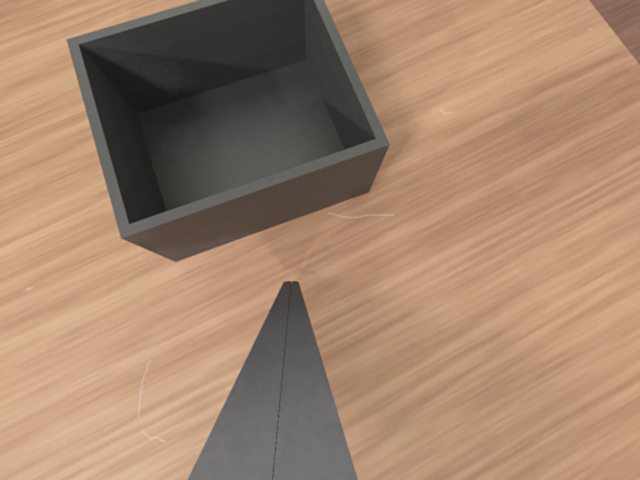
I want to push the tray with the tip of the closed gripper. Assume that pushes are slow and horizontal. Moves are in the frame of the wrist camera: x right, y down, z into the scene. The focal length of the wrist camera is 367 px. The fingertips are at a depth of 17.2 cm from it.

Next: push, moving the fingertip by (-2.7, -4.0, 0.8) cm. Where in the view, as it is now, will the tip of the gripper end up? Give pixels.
(237, 202)

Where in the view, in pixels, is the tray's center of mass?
(239, 132)

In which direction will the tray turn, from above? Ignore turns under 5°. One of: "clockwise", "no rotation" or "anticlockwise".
clockwise

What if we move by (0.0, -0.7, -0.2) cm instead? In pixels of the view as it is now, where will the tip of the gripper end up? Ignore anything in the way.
(291, 271)

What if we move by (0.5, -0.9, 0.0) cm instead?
(302, 266)
